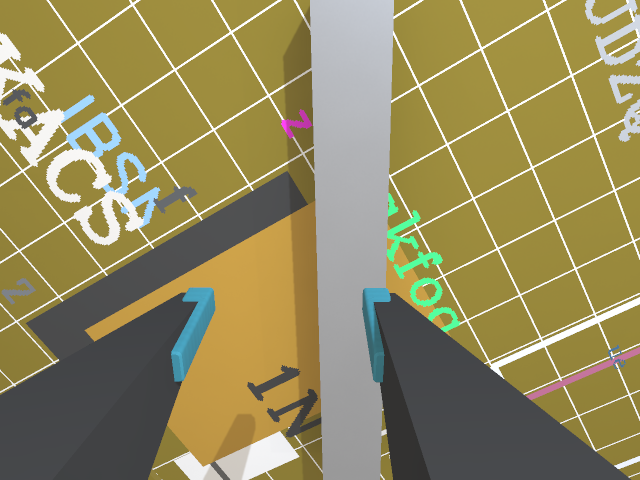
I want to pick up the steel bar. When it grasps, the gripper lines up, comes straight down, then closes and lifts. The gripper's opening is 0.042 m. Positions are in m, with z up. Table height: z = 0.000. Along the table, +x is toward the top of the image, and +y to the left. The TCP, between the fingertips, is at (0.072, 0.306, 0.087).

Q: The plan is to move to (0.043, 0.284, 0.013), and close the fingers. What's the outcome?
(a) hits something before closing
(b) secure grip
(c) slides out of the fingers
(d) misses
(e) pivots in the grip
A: b
